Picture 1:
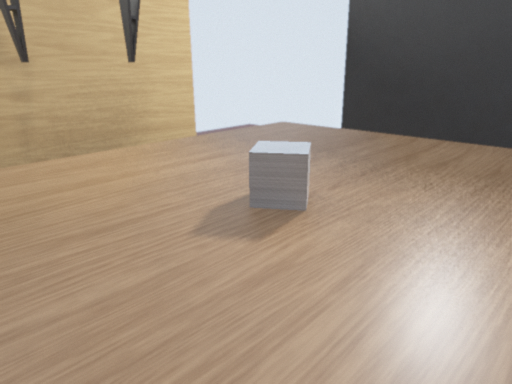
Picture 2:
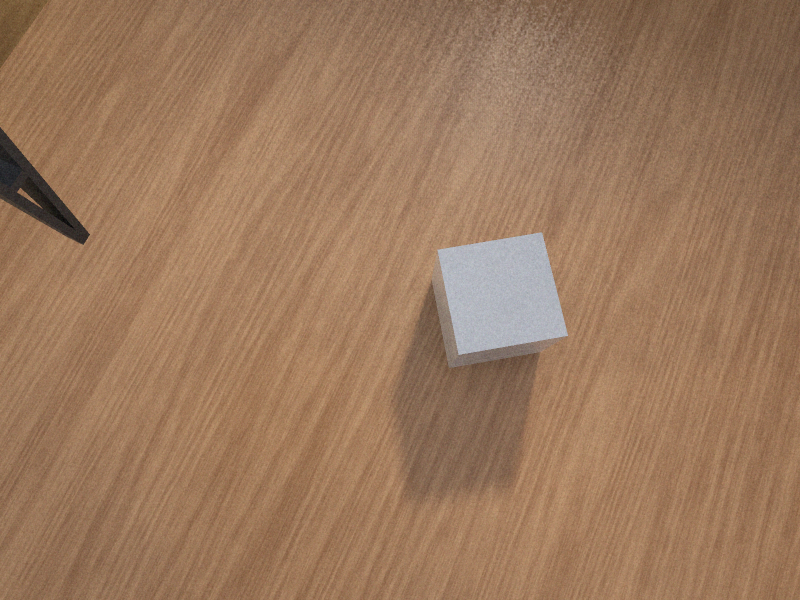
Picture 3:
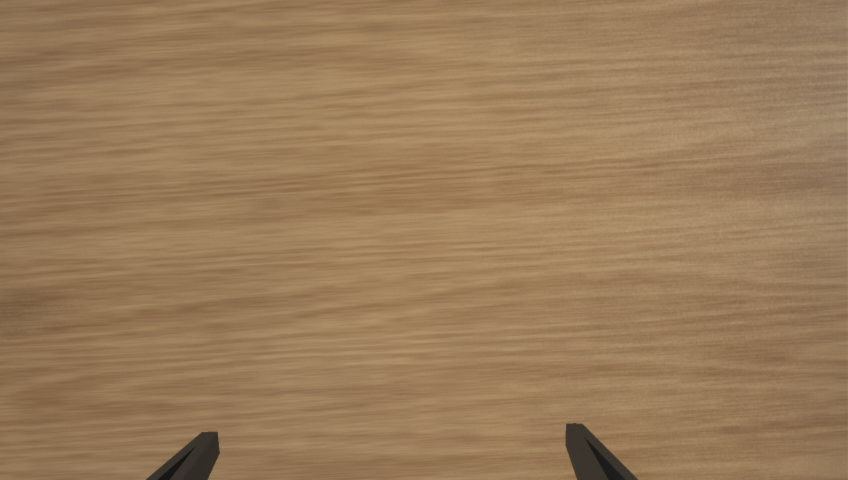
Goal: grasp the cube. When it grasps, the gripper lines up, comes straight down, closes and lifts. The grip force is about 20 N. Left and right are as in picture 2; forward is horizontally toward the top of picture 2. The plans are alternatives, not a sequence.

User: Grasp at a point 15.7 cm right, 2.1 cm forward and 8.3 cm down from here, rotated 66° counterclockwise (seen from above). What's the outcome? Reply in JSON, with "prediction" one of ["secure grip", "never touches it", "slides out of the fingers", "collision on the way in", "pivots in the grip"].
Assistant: {"prediction": "collision on the way in"}

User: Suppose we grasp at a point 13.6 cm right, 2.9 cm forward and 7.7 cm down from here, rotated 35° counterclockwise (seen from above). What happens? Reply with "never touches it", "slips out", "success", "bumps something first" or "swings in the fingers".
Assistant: success

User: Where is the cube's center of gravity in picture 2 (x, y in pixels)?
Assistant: (492, 304)
